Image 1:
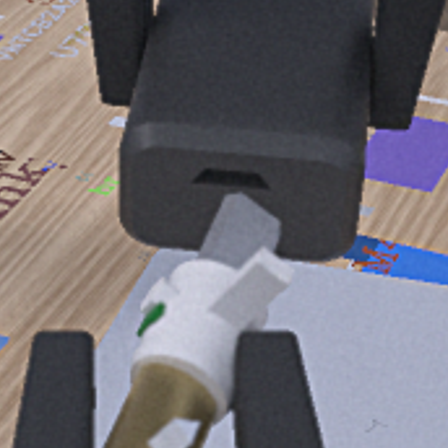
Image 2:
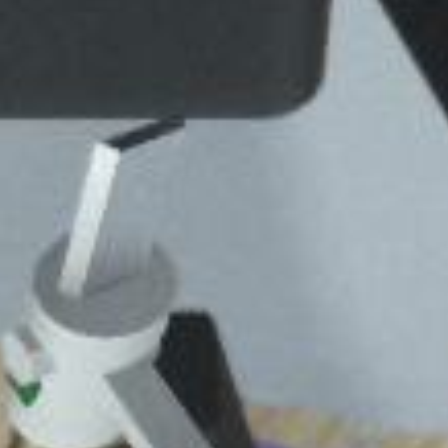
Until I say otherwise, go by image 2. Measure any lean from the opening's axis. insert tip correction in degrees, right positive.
-9.6
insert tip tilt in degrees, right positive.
9.6
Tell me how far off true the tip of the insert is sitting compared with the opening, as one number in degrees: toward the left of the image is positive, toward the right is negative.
-9.6°
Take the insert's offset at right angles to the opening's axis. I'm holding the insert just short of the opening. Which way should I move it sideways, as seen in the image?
Left.
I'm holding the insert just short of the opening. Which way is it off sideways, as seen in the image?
Right.
